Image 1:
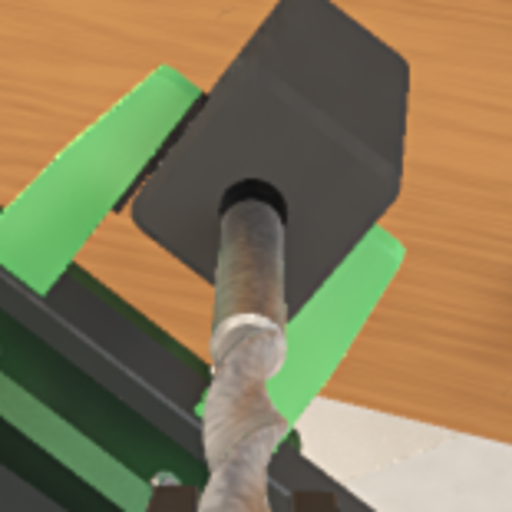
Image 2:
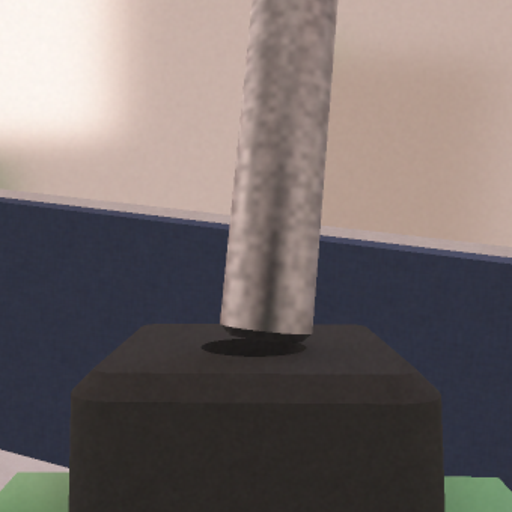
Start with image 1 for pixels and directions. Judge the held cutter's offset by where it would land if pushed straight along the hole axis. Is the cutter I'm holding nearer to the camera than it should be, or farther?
It's farther than it should be.
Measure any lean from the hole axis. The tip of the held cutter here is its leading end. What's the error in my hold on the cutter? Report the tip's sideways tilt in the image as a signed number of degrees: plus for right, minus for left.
-7°
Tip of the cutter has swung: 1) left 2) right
1
